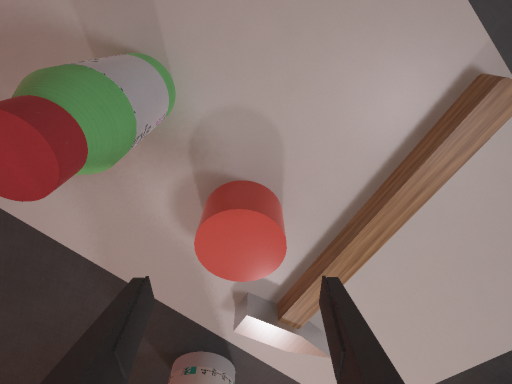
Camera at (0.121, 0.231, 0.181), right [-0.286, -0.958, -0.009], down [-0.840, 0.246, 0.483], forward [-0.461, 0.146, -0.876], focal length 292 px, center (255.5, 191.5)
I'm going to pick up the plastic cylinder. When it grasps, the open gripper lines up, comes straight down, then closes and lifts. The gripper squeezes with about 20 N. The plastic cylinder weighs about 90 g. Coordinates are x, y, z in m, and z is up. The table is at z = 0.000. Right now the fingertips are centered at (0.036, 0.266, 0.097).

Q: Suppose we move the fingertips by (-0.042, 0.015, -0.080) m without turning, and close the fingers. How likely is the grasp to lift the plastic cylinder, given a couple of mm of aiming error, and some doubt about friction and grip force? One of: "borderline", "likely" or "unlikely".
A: likely

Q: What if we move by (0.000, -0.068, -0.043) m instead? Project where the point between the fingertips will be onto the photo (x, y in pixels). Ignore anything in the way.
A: (371, 195)

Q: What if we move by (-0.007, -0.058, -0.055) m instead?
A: (346, 200)

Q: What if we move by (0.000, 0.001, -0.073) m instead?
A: (242, 198)

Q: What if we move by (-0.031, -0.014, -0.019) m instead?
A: (285, 295)
